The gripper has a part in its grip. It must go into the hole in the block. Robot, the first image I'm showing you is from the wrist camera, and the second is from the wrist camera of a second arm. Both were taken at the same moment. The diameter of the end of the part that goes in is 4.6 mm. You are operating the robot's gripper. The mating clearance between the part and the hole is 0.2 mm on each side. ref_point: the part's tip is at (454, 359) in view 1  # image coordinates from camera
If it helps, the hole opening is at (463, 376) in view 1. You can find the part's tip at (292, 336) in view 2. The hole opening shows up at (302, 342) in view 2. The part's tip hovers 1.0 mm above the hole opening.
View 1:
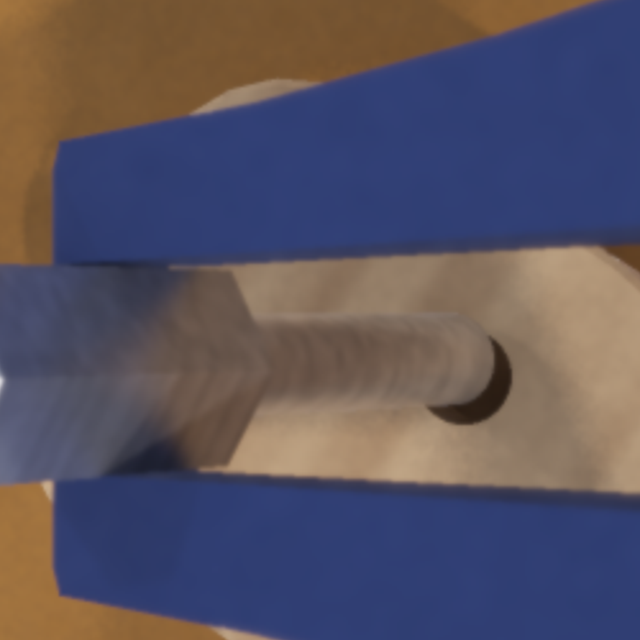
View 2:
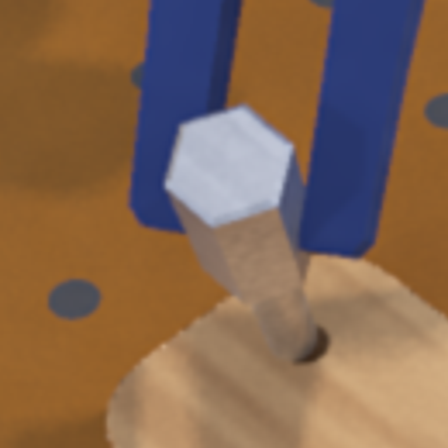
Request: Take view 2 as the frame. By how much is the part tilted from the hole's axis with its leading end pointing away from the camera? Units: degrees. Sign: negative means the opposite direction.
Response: 21.4

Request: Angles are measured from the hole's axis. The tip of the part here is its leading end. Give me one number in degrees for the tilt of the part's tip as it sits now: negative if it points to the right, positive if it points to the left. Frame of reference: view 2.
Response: -5.1°

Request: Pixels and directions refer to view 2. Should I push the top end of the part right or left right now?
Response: Right

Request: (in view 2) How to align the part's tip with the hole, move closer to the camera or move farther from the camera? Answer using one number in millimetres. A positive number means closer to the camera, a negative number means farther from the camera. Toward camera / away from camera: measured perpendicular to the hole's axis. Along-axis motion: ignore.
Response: -0.1

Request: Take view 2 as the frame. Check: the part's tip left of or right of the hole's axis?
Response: Left

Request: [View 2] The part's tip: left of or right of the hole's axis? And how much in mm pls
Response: 0.9 mm left
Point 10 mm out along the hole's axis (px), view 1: (432, 376)
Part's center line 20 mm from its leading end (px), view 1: (224, 365)
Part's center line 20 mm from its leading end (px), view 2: (264, 262)
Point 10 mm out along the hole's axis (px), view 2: (297, 270)
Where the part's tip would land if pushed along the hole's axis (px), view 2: (292, 344)
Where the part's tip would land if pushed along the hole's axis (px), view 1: (457, 359)
